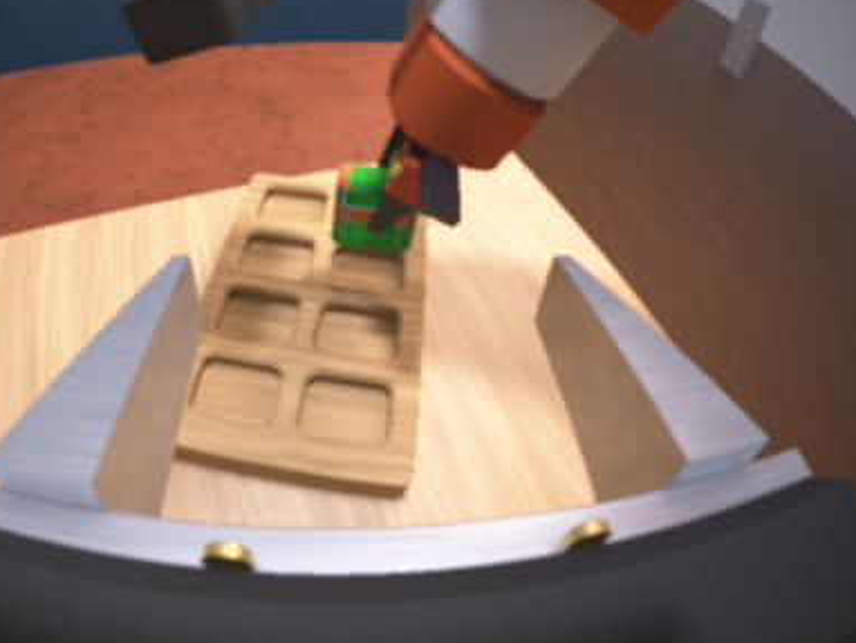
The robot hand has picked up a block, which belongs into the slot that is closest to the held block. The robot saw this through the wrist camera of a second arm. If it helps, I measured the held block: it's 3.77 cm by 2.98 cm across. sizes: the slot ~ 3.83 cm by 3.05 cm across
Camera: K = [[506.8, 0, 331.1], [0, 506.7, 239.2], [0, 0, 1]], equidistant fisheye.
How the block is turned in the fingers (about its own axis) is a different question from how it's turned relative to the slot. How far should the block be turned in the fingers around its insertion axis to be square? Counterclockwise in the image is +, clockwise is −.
-4°
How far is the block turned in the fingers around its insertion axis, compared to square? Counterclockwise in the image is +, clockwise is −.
4°
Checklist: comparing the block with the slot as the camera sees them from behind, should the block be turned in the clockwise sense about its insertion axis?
Yes
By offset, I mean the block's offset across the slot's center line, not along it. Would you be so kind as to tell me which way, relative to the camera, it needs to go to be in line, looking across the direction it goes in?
Away from the camera
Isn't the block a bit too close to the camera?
Yes
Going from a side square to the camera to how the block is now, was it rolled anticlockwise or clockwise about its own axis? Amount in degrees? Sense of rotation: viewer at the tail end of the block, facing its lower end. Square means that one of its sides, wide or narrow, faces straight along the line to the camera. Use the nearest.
Anticlockwise, 5°
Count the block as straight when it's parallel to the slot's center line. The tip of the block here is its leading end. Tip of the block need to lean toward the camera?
No
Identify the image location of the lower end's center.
(370,232)
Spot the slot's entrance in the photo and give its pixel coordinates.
(367,265)
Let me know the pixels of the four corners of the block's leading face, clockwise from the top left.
(334,214), (405,222), (409,252), (331,244)
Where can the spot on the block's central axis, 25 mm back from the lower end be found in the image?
(377,185)
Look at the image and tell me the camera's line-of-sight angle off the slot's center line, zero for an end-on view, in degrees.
43°
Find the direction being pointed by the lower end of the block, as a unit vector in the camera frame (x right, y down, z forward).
[-0.09, 0.85, 0.52]
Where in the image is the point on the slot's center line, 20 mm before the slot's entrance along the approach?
(370,239)
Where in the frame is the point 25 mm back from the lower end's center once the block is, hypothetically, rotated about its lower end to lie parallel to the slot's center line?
(376,192)
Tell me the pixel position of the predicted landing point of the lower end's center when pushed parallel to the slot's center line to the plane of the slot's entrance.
(364,276)
